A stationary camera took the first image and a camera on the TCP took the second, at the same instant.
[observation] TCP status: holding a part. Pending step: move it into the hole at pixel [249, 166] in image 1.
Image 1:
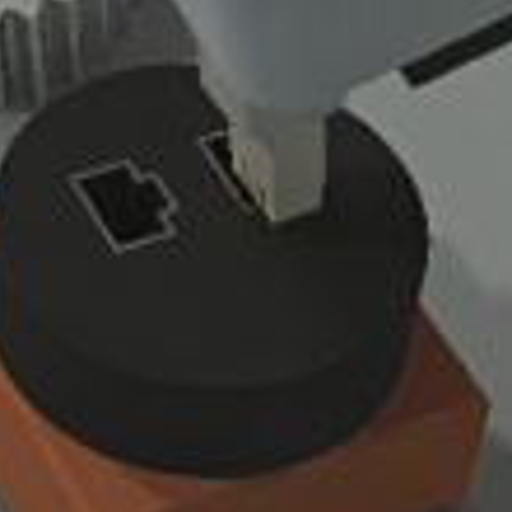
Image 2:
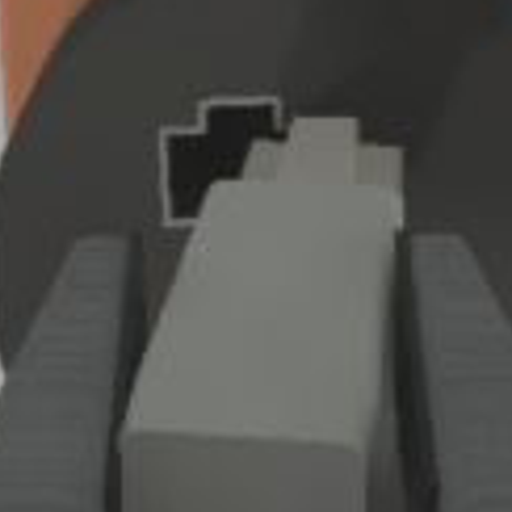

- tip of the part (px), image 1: (276, 188)
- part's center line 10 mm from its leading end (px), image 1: (274, 126)
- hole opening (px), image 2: (242, 173)
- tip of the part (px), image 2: (327, 181)
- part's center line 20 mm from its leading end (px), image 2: (298, 308)
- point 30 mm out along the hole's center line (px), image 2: (236, 335)
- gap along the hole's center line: 2.6 mm
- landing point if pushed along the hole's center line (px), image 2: (325, 170)
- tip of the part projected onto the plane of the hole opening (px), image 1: (274, 203)

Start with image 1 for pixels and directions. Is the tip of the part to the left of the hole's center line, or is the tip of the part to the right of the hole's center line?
right

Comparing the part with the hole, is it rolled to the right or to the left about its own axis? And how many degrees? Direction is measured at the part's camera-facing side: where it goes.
2° left

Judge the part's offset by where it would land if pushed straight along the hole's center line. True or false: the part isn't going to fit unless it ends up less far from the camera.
False

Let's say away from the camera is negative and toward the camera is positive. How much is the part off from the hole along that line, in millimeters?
+5.5 mm

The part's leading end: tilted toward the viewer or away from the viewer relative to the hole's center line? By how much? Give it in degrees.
4° toward

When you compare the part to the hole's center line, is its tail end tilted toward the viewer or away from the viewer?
away

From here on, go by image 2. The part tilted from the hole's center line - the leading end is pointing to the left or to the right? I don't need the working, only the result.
right

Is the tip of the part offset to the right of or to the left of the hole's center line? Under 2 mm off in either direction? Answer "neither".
right

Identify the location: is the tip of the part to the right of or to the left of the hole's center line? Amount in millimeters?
6.7 mm right
